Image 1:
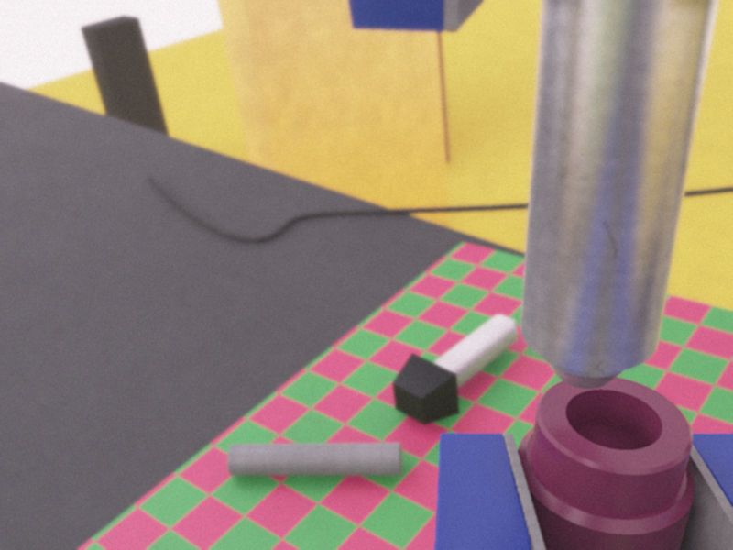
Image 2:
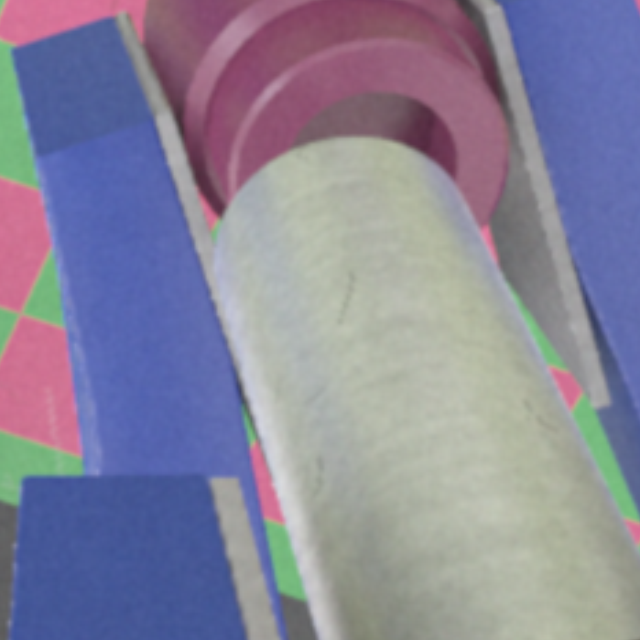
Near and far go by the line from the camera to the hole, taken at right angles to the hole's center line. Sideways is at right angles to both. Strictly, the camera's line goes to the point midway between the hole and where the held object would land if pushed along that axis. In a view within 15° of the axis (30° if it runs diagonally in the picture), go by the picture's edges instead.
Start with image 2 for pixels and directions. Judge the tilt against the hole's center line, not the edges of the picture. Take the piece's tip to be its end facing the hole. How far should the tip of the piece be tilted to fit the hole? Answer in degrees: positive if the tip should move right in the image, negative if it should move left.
-3°
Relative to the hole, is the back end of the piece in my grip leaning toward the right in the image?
No
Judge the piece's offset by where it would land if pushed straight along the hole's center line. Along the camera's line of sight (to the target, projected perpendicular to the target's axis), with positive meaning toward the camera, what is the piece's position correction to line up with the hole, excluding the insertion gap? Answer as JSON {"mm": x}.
{"mm": -2.5}
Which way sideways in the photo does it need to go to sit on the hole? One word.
right
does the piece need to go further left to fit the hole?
no
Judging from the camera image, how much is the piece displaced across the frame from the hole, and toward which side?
3.2 mm toward the left
